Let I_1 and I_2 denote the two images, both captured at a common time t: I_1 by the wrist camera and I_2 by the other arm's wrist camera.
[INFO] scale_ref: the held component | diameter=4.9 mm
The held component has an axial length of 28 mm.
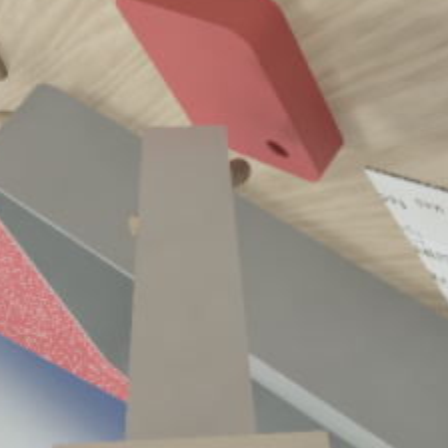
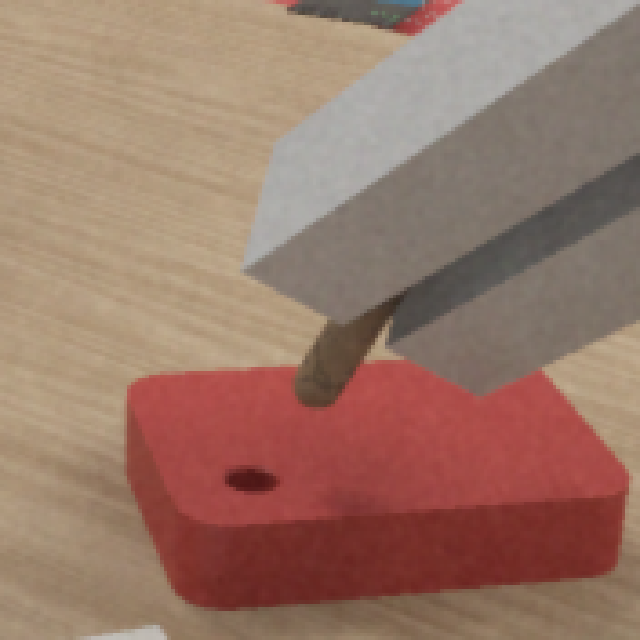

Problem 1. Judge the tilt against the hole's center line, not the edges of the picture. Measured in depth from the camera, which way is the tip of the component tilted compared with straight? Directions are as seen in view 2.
Toward the camera

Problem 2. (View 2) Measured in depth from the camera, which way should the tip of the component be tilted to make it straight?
Away from the camera

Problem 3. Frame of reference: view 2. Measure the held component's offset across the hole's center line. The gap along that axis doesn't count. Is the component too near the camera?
No
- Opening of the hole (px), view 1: (276,149)
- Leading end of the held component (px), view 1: (246,166)
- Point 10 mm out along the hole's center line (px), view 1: (248,189)
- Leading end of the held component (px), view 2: (304,404)
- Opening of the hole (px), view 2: (252,478)
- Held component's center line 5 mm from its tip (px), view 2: (332,361)
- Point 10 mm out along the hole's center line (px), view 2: (257,384)
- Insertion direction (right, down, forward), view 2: [-0.06, 0.88, 0.47]
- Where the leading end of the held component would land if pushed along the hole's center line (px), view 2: (300,475)
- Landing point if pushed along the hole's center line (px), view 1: (269,135)
